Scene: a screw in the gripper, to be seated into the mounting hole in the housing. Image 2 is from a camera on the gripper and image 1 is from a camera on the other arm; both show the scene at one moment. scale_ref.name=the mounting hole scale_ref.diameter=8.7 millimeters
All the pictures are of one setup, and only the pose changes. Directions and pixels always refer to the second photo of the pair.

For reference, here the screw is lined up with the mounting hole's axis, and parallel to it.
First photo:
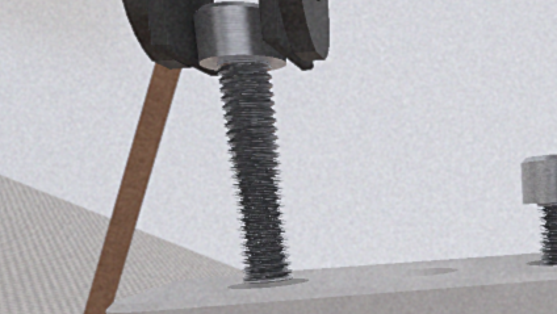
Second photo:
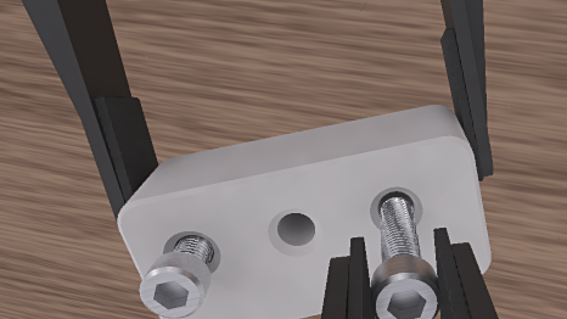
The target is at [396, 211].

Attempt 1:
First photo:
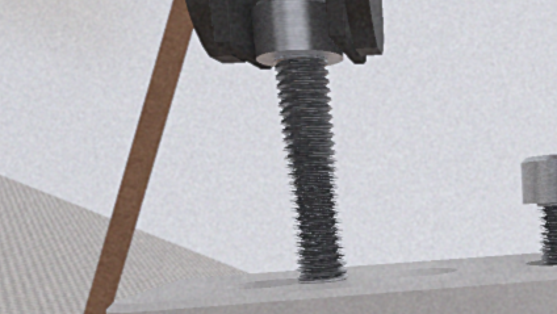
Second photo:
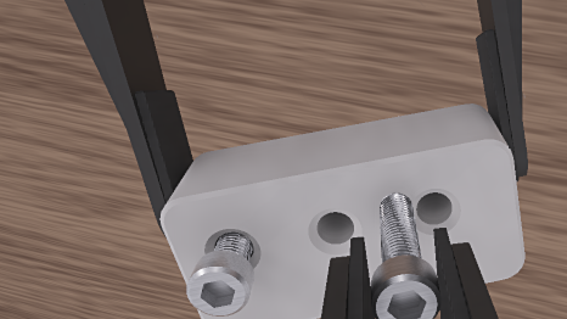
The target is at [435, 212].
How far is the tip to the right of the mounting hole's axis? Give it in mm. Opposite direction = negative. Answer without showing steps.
-9
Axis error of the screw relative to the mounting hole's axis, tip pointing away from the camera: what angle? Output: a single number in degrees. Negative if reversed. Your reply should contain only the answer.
0
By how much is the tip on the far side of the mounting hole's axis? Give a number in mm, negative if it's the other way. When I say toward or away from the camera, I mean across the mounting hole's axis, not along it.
-3
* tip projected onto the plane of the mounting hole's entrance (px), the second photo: [396, 207]
